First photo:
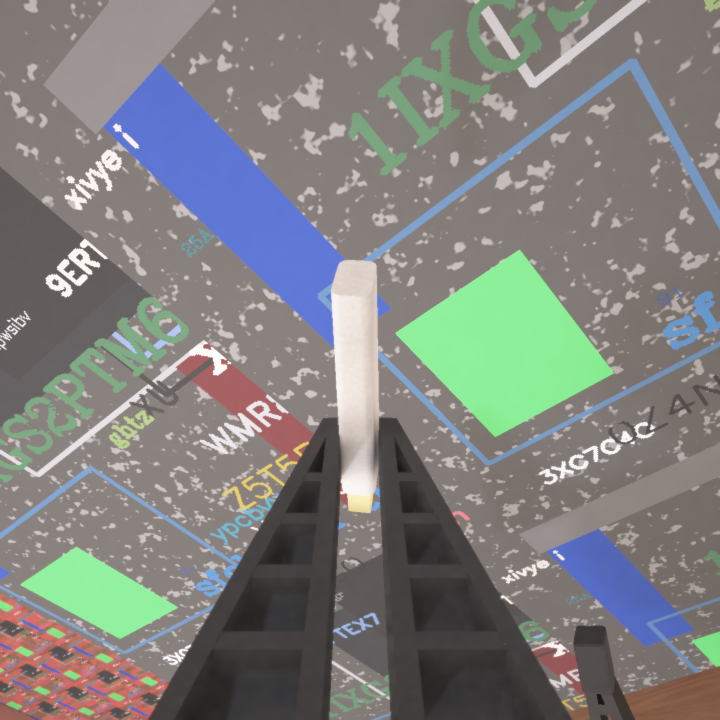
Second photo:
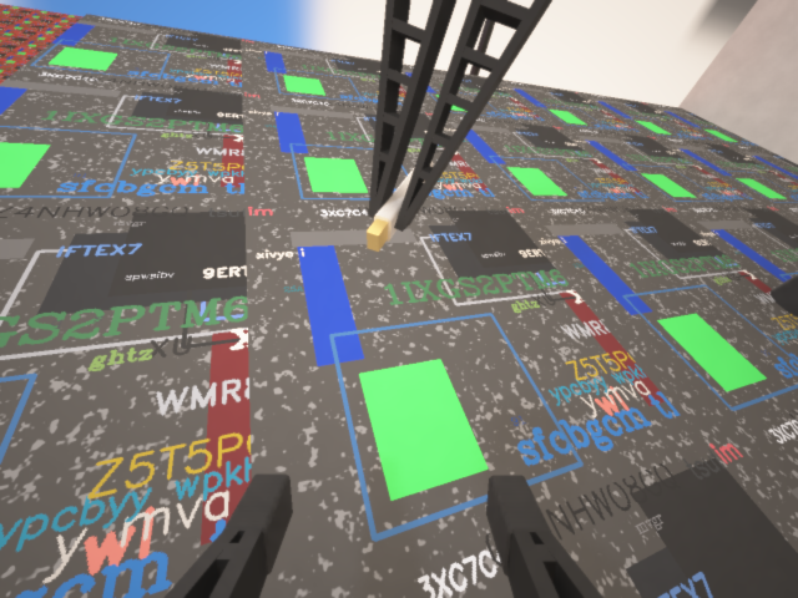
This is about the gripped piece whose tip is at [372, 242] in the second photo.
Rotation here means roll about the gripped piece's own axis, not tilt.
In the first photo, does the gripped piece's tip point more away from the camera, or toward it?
away
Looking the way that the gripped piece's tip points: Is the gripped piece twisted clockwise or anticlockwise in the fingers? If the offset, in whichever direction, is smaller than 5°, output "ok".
clockwise
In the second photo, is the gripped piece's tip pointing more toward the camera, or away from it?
toward
